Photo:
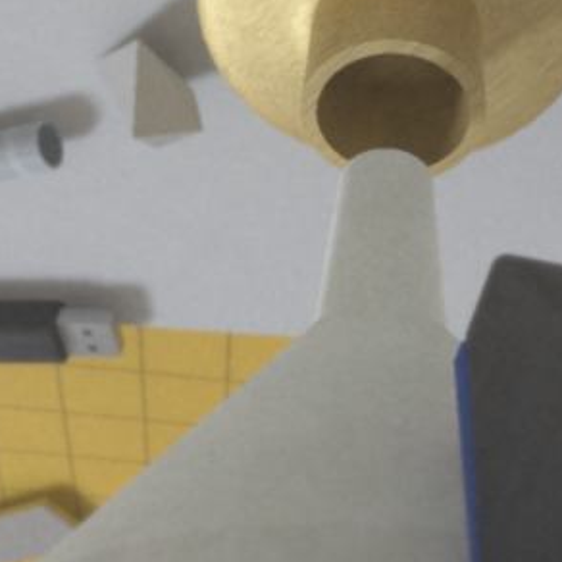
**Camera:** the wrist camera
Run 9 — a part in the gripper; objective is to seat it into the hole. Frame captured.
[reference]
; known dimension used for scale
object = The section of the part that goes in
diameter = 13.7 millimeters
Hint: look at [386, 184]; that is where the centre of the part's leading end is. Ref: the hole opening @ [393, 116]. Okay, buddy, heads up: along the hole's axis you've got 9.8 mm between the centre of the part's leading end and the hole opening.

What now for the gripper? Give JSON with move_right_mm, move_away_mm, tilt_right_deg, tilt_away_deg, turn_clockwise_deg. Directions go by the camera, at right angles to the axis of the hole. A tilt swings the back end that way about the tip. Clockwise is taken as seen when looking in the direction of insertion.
{"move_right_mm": 0.5, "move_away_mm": -2.2, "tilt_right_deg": 0, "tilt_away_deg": 0, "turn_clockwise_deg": 0}

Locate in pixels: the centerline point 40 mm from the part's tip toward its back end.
[374, 492]

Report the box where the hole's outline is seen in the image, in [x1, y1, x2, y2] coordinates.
[316, 53, 470, 172]

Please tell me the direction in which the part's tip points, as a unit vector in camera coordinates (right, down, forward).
[0.03, -0.69, 0.72]

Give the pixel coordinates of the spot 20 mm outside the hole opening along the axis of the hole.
[389, 234]

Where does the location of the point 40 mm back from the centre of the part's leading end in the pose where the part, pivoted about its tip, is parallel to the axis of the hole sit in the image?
[374, 492]
